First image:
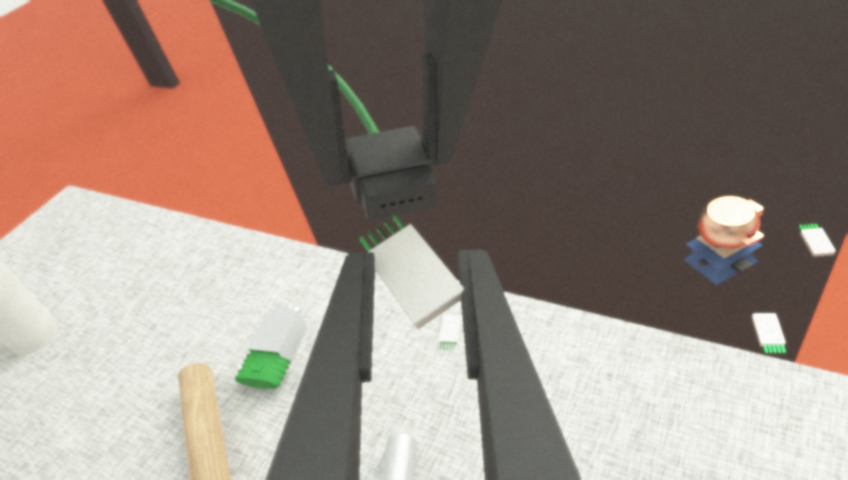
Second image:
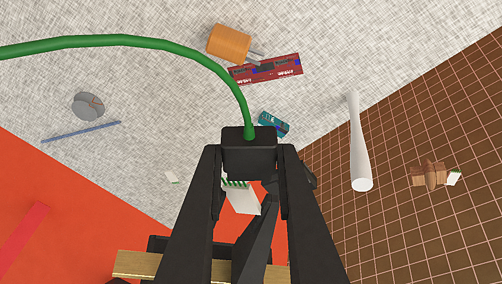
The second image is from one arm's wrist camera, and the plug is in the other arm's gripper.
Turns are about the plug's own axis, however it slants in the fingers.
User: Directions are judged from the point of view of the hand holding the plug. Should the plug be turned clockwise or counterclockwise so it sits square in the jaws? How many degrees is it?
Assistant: 15 degrees clockwise
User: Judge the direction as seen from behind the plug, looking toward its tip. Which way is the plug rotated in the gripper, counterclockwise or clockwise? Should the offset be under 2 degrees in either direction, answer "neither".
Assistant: Counterclockwise
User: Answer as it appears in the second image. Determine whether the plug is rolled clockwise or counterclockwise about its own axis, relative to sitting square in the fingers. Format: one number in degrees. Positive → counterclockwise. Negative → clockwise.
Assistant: -15
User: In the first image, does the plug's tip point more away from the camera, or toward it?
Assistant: Away
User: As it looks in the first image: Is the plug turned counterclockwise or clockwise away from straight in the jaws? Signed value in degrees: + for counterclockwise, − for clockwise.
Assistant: +15
